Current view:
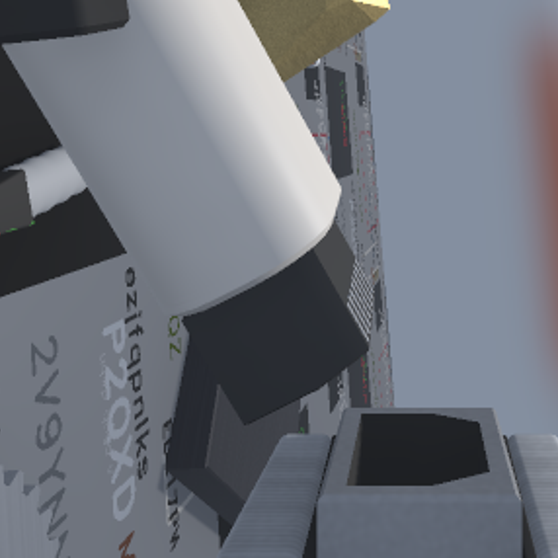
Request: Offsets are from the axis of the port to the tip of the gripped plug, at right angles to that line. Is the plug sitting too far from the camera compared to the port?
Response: No

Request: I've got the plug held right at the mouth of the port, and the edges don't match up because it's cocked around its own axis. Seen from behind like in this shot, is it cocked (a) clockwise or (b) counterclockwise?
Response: a

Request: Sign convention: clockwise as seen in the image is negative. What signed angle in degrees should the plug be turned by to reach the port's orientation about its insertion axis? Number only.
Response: 2

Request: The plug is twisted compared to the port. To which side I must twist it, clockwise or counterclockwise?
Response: Counterclockwise

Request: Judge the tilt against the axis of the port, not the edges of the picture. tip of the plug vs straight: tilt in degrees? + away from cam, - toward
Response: +11°

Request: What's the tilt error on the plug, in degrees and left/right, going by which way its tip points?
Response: 28° right

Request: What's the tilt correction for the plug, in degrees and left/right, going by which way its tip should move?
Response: 28° left

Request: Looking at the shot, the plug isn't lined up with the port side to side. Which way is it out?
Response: Left
